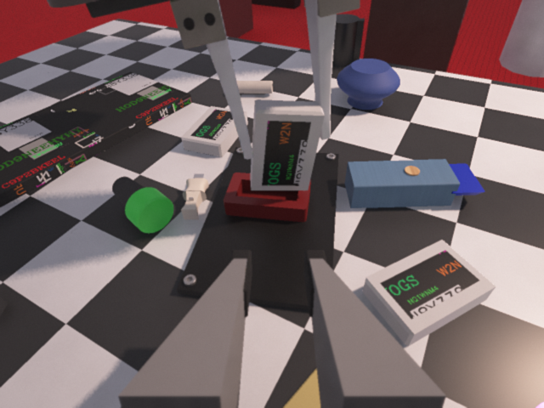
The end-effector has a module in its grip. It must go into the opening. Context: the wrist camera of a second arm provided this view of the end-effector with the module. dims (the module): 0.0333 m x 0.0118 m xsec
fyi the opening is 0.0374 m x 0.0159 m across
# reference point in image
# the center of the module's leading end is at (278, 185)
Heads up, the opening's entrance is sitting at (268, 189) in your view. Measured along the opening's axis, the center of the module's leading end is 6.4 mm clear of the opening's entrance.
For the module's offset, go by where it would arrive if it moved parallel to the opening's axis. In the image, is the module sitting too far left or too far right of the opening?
Right

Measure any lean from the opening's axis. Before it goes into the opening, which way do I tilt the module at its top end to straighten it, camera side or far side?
Far side

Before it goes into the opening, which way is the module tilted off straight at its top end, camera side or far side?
Camera side

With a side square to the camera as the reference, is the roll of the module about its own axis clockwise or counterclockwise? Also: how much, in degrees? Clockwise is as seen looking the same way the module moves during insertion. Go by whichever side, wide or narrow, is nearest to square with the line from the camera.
Counterclockwise, 11°

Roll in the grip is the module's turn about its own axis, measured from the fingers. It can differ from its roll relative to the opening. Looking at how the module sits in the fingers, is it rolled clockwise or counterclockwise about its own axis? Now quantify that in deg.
Clockwise, 9°

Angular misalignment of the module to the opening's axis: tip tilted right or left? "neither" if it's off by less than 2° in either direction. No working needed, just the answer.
Left

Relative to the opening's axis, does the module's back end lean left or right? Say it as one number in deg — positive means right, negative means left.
+7

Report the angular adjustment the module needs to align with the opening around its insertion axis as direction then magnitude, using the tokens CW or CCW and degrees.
CW 14

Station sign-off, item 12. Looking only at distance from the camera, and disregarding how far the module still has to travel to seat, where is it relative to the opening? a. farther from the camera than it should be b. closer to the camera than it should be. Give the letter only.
b
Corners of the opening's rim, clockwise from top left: (241, 179), (299, 183), (296, 201), (235, 195)
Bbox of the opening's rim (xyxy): [235, 179, 299, 201]
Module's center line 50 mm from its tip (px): (288, 110)
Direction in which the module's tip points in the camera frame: [-0.09, 0.68, 0.72]
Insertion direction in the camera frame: [0.03, 0.72, 0.70]
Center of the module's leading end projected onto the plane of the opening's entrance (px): (278, 193)
